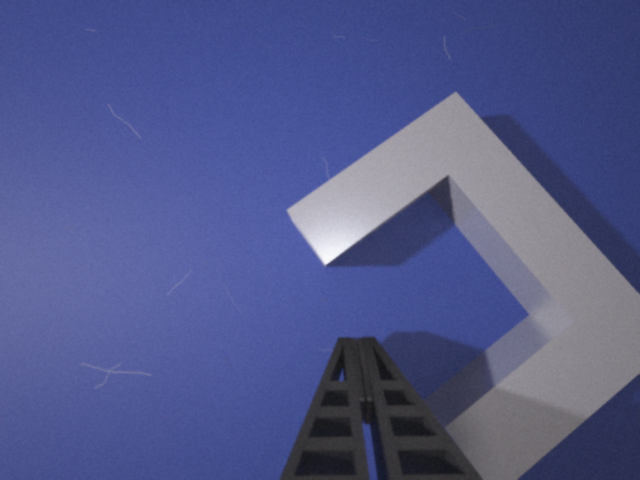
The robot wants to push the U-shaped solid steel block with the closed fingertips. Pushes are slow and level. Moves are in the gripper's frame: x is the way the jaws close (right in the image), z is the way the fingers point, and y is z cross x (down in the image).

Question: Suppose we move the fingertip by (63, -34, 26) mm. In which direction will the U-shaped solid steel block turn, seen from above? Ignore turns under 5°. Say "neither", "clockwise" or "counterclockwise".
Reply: neither
